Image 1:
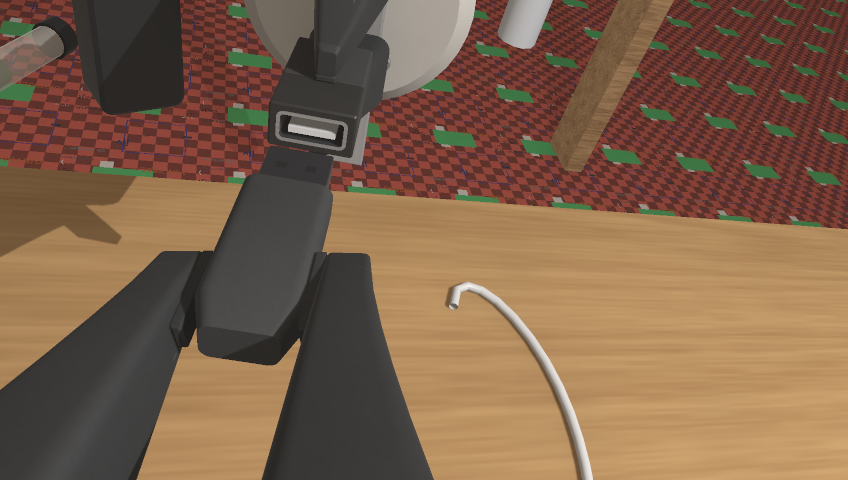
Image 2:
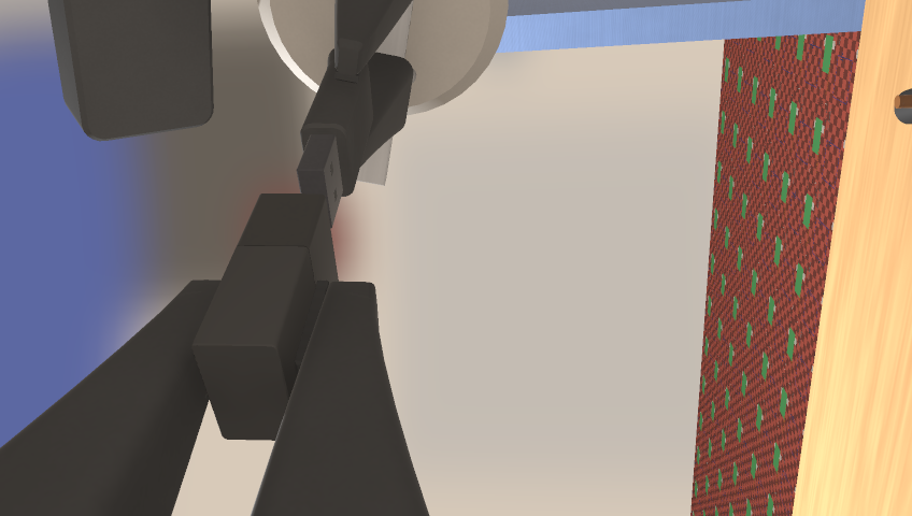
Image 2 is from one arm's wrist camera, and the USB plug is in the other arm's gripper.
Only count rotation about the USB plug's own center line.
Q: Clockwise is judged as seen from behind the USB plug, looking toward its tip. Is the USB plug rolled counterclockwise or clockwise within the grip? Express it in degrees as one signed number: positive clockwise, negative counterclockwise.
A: 12
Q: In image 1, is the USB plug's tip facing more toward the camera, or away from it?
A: away
